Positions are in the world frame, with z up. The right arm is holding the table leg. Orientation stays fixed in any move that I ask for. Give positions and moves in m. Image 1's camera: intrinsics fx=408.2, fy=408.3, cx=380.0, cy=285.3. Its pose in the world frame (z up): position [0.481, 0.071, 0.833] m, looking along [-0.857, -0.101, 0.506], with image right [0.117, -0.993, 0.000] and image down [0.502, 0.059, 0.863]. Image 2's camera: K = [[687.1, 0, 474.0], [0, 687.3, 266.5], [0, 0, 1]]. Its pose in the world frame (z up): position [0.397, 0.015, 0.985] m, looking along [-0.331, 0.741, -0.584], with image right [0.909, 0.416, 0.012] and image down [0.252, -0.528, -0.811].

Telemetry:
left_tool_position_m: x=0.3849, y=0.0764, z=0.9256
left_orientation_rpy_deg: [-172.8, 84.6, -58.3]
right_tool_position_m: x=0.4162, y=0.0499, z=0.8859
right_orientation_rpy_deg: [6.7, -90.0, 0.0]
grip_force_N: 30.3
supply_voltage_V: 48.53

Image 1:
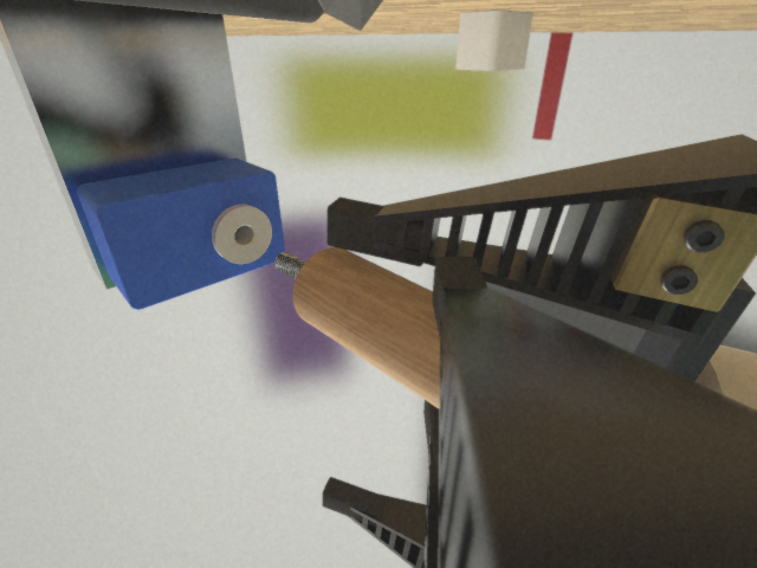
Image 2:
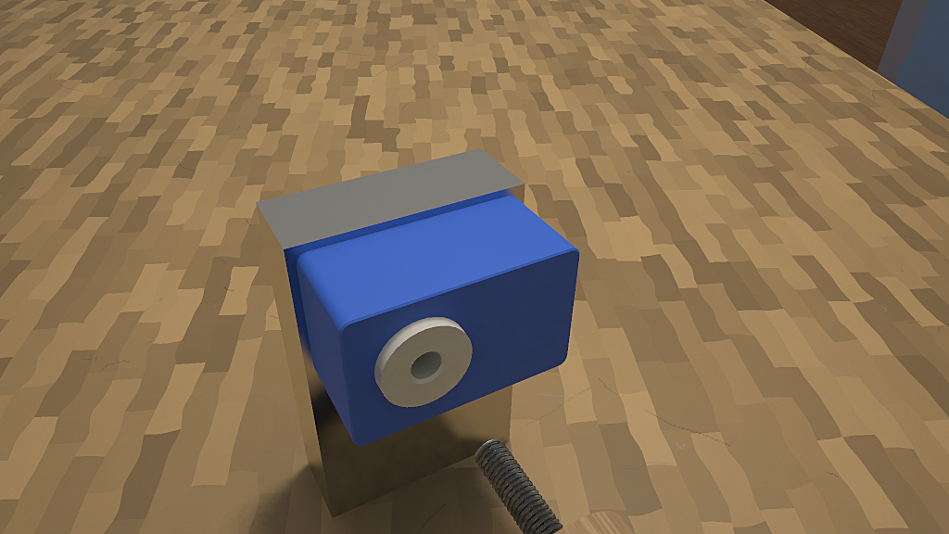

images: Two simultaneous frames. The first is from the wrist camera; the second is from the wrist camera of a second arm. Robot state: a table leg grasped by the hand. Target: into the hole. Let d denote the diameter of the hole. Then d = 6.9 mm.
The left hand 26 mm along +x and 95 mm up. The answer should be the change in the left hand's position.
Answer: x=0.0260, y=0.0000, z=0.0950

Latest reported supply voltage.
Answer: 48.53 V
